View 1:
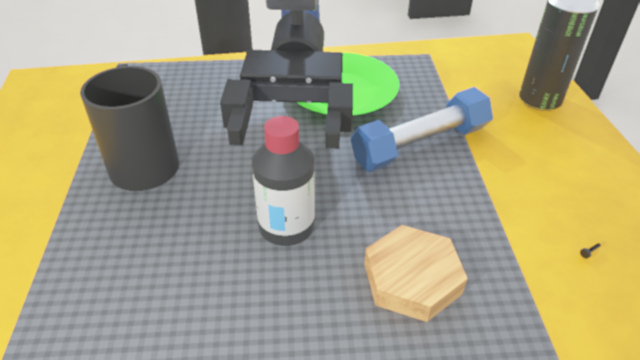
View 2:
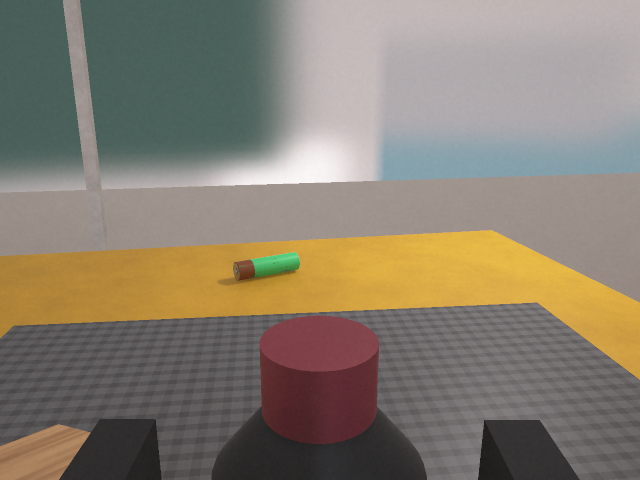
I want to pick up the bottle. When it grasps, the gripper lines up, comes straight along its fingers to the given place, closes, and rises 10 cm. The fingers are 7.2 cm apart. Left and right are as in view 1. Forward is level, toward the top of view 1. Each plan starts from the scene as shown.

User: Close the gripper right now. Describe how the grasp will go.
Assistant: It slips out of the fingers as they lift.

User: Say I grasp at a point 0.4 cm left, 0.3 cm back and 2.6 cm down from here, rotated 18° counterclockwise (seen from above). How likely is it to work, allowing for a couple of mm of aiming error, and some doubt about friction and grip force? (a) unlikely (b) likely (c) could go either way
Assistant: c

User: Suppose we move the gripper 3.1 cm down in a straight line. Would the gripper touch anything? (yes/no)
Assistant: no
